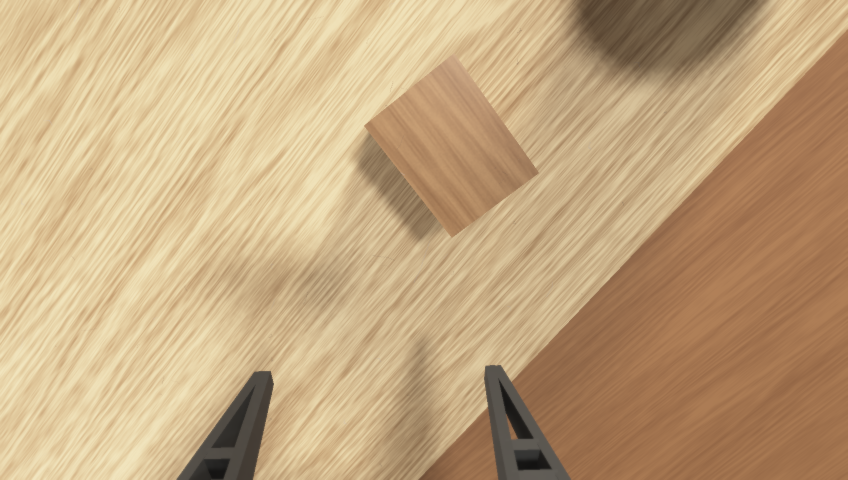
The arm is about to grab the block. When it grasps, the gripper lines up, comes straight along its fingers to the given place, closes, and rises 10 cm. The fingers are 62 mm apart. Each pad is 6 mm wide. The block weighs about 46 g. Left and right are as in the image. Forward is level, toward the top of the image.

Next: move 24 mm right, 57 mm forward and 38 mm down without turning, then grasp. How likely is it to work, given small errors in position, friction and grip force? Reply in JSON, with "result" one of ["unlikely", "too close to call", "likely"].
{"result": "likely"}

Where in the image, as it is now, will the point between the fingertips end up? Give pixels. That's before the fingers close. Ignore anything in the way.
(451, 163)

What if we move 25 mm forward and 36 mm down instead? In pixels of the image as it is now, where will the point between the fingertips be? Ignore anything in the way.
(382, 257)

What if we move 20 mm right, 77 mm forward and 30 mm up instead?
(465, 104)

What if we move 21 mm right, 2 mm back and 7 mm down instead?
(450, 369)
